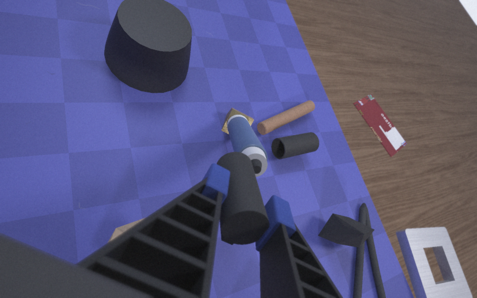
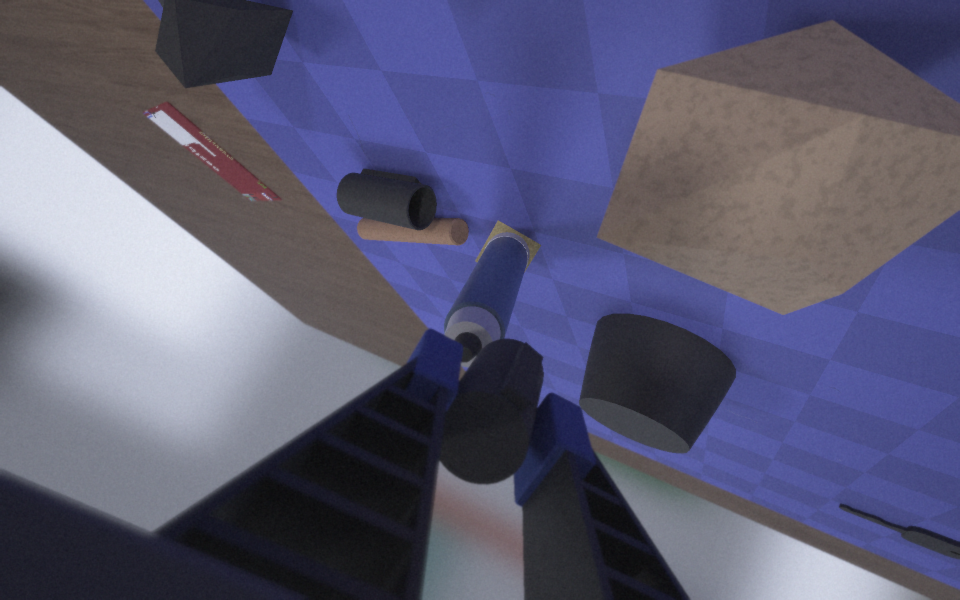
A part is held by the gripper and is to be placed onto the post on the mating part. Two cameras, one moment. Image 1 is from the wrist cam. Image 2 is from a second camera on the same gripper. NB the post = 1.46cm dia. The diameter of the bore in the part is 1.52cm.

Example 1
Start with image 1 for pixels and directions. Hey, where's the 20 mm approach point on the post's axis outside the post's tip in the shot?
(265,189)
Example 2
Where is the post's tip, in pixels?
(256,169)
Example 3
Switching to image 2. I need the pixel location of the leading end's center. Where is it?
(508,372)
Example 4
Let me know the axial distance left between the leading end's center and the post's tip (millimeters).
1.8
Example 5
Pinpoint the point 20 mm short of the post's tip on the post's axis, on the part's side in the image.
(444,398)
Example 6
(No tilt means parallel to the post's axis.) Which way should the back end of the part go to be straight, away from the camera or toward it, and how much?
Away from the camera, 11 degrees.
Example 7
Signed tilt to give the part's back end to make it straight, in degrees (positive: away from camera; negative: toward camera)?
+11°
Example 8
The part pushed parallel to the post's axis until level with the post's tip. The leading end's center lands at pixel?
(509,369)
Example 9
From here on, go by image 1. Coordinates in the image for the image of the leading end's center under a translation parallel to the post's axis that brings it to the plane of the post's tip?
(233,165)
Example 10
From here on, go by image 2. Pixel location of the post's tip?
(463,354)
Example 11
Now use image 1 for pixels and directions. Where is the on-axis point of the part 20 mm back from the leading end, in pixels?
(239,194)
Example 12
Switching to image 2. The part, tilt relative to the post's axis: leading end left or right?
right
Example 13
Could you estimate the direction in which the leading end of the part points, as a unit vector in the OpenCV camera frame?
[0.18, -0.17, 0.97]
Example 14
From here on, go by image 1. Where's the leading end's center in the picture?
(234,166)
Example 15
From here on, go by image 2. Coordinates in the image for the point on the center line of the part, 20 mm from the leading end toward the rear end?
(495,401)
